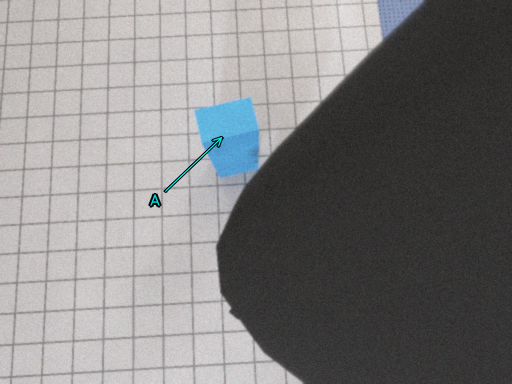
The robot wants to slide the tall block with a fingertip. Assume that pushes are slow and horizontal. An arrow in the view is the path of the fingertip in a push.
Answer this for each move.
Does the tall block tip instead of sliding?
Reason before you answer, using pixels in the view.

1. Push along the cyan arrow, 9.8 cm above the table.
Center of mass: [232, 145]
Path: [165, 191] to [221, 137]
The push is 9.8 cm up, and the edge of the base is 2.5 cm past the center of mass.
Tipping takes table friction over about 0.3, and most tables have more.
Answer: Yes
